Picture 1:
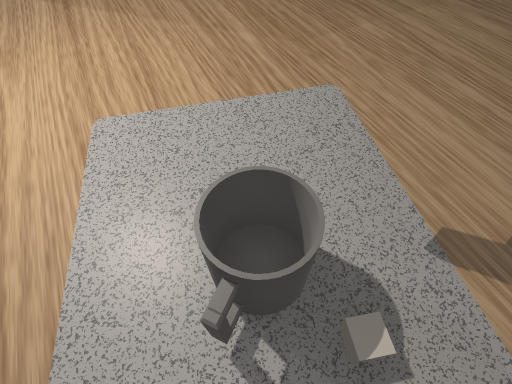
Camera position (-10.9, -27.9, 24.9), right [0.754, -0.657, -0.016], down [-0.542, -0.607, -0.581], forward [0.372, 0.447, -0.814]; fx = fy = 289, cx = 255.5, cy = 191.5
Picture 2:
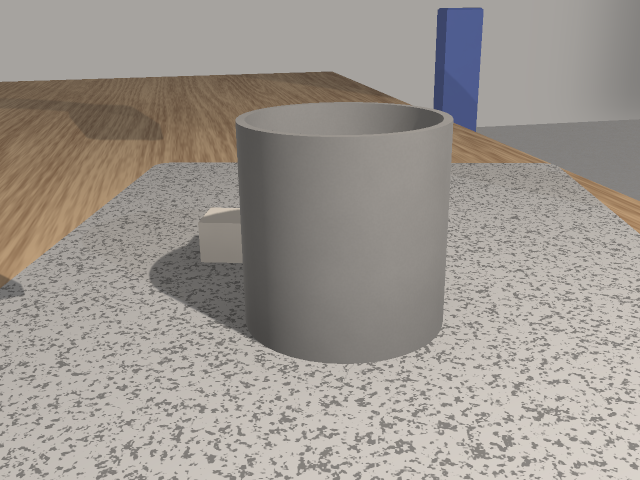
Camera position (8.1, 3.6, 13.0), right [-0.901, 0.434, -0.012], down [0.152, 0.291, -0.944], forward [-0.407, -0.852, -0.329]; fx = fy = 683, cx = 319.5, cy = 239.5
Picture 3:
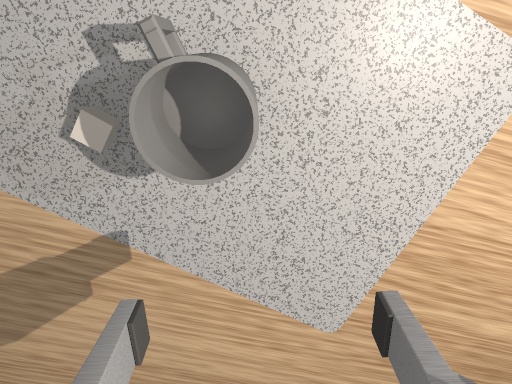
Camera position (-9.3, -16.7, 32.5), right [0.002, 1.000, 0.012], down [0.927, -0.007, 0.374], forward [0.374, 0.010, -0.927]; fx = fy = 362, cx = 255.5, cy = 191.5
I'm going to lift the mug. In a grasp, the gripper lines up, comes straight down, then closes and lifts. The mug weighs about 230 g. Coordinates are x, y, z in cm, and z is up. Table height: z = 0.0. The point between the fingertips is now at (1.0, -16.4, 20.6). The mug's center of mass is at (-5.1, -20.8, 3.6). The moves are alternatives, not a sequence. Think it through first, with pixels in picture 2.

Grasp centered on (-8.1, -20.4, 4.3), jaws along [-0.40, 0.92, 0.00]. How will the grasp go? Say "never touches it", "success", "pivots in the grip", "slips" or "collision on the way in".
Open fingertips: (335, 192) and (517, 231)
Their height above the table: 4.3 cm
Way in: a finger hits the mug at (321, 105).
Answer: collision on the way in

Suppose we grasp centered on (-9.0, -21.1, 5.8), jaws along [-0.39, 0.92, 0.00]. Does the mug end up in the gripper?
Open fingertips: (345, 158) and (525, 189)
Their height above the table: 5.8 cm
Way in: clear.
The fingers overlap it by 2.9 cm from their tips.
Width at the pads: 2.4 cm
Once gripped, the pads press on it head-on.
Weight: about 230 g
Center of mass: (352, 233), 3.4 cm horizontally from the middle of where it's gripped
The pads can hold that.
Answer: Yes.

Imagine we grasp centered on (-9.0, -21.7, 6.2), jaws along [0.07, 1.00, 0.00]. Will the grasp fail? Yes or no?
Open fingertips: (374, 142) and (479, 184)
Their height above the table: 6.2 cm
Way in: clear.
The fingers overlap it by 2.5 cm from their tips.
Width at the pads: 6.1 cm
Once gripped, the pads press on it head-on.
Weight: about 230 g
Center of mass: (352, 233), 3.5 cm horizontally from the middle of where it's gripped
The pads can hold that.
Answer: No

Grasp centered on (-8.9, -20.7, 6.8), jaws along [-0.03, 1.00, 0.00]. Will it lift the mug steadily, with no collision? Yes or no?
Open fingertips: (375, 134) and (506, 173)
Their height above the table: 6.8 cm
Way in: clear.
The fingers overlap it by 1.9 cm from their tips.
Width at the pads: 4.7 cm
Once gripped, the pads press on it head-on.
Weight: about 230 g
Center of mass: (352, 233), 3.4 cm horizontally from the middle of where it's gripped
The pads can hold that.
Answer: Yes

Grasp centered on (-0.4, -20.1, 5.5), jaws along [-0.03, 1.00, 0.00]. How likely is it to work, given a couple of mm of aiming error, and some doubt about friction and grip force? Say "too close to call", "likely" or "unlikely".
Open fingertips: (213, 182) and (307, 244)
Their height above the table: 5.5 cm
Way in: clear.
The fingers overlap it by 3.1 cm from their tips.
They meet a corner or a slope.
That's too steep for friction to hold.
Answer: unlikely

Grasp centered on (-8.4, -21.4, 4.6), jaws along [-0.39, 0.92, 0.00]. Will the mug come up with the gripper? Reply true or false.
Open fingertips: (333, 181) and (507, 216)
Their height above the table: 4.6 cm
Way in: clear.
The fingers overlap it by 4.0 cm from their tips.
Width at the pads: 4.2 cm
Once gripped, the pads press on it head-on.
Weight: about 230 g
Center of mass: (352, 233), 3.2 cm horizontally from the middle of where it's gripped
The pads can hold that.
Answer: true
